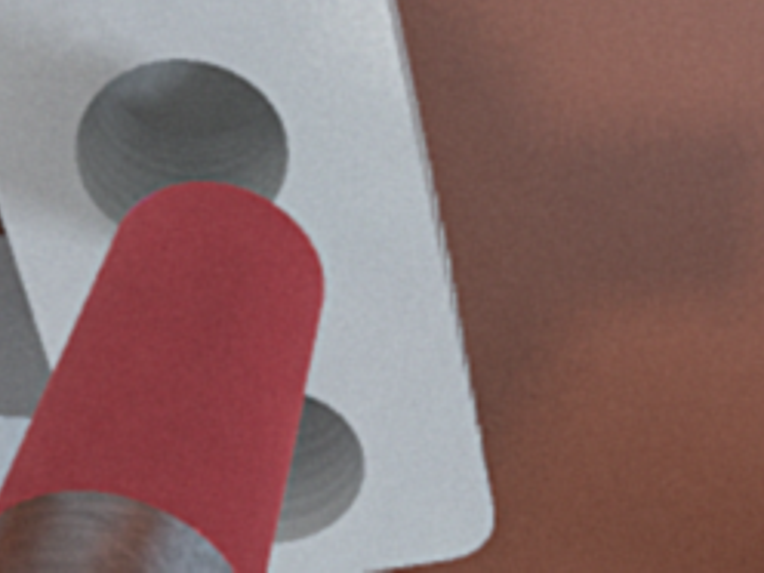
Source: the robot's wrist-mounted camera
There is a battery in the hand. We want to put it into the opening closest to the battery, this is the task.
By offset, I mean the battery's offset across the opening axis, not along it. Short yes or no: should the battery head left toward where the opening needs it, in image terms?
Yes
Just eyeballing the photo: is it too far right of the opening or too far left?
It's too far right.
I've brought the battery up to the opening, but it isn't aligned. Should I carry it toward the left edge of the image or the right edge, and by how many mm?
The left edge, 4 mm
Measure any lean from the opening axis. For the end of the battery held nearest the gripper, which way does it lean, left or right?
left
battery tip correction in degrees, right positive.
-9
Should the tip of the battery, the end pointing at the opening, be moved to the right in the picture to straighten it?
No
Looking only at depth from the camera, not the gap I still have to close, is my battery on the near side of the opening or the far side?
It's on the far side.
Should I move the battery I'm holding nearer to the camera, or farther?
I should move it nearer.
